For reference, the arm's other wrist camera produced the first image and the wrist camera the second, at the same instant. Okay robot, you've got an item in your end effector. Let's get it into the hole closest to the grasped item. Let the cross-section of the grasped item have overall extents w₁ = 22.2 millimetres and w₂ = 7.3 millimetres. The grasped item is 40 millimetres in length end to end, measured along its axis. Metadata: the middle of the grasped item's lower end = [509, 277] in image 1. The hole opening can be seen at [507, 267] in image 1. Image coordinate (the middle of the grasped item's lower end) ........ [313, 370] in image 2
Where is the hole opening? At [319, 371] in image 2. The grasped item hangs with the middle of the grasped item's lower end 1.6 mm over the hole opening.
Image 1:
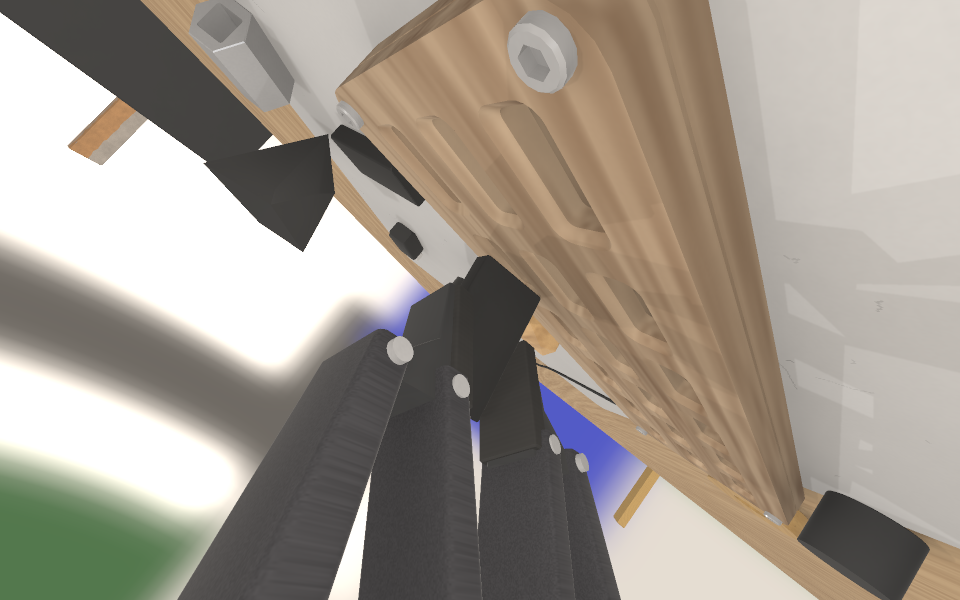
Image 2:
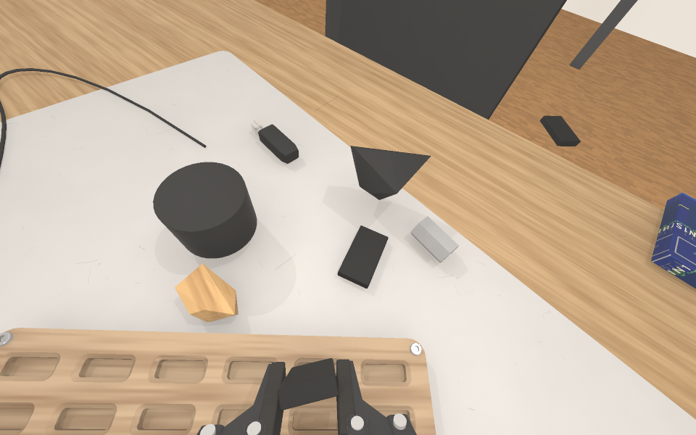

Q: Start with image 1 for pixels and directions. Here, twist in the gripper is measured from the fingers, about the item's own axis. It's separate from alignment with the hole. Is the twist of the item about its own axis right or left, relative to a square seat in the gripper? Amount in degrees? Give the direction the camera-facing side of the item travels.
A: left, 10 deg
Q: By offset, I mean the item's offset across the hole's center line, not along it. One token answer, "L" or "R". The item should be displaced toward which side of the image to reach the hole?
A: L
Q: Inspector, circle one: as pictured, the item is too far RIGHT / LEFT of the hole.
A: Right
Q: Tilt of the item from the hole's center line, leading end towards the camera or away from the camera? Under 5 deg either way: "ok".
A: away
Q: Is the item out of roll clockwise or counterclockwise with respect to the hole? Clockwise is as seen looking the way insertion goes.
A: counterclockwise
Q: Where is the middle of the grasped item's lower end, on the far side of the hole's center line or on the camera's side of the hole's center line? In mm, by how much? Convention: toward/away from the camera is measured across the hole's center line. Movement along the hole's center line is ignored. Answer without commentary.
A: far side, 2 mm
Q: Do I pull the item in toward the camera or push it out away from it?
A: Pull it in toward the camera, 2 mm.
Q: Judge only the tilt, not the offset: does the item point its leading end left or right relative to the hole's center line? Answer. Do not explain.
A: left
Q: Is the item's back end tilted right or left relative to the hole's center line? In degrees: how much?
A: right, 9 deg
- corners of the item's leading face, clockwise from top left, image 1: [475, 256], [489, 253], [542, 298], [527, 298]
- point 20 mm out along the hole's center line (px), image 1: [464, 322]
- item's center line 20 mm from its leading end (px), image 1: [477, 337]
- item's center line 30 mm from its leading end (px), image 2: [309, 385]
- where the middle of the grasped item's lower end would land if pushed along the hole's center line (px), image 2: [313, 370]
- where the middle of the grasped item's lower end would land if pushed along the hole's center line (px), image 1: [513, 273]
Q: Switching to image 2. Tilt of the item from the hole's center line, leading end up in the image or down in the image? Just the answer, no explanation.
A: up
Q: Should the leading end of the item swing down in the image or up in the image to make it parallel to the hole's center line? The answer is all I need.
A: down
